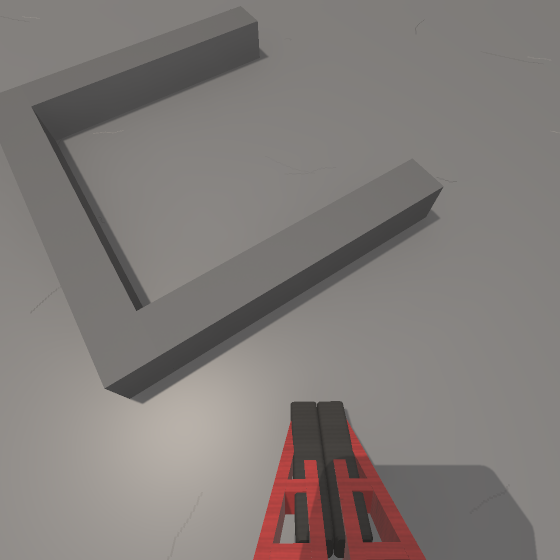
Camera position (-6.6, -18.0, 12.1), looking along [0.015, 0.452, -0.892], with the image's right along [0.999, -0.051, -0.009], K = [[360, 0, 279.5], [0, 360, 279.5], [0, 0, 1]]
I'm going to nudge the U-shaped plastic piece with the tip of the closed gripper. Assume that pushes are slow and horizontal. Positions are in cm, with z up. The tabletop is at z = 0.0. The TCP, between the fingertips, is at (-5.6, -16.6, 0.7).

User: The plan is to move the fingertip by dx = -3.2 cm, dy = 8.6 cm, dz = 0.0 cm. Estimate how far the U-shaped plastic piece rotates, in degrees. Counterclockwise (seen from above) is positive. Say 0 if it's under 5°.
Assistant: 7
